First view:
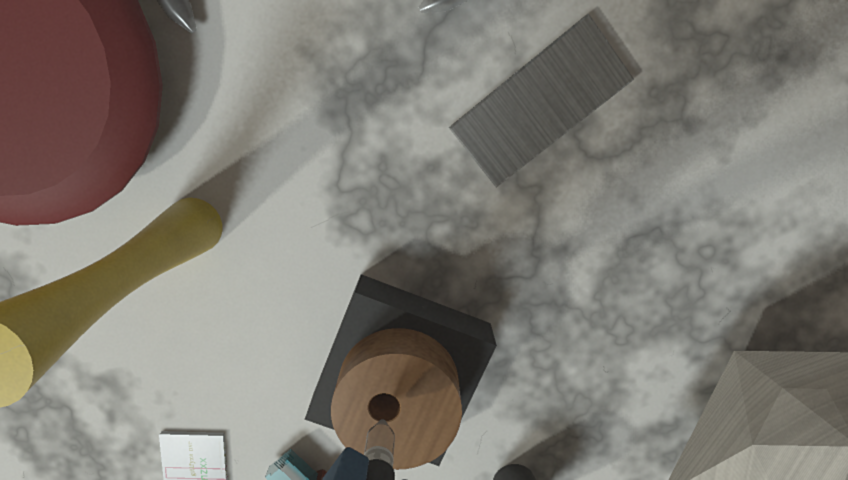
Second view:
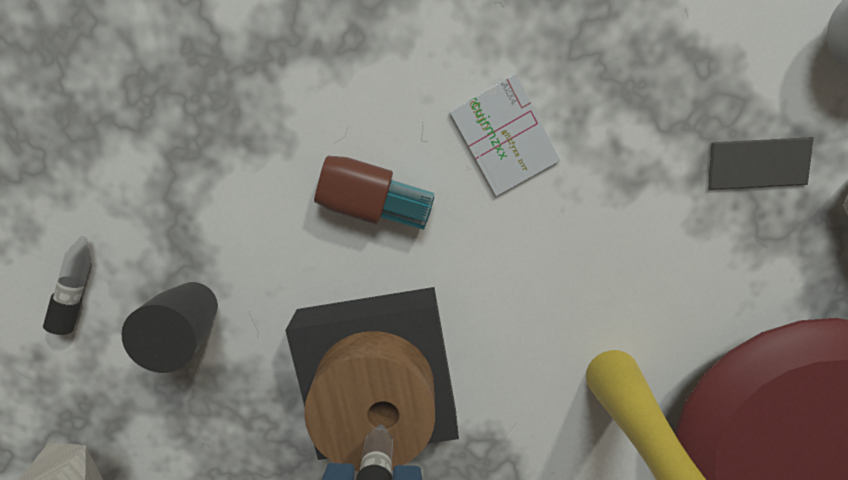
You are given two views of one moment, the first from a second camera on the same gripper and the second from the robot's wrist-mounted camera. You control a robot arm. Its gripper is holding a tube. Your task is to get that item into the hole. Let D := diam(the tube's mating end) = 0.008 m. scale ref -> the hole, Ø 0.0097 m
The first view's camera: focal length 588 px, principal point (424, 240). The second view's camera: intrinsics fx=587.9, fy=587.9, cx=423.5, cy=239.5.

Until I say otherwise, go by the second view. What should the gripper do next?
It's lined up and straight, so guide it straight in.
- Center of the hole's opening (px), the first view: (384, 407)
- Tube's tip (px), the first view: (382, 422)
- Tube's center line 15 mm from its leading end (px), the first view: (378, 453)
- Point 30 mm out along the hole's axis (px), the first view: (376, 471)
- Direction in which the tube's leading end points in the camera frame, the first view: [0.00, -0.27, 0.96]
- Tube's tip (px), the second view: (380, 427)
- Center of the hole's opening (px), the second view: (383, 415)
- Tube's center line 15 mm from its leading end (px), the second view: (377, 459)
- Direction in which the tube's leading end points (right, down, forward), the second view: [0.00, -0.27, 0.96]
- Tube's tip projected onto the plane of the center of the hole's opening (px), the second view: (382, 414)
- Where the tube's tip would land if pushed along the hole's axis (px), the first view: (384, 409)
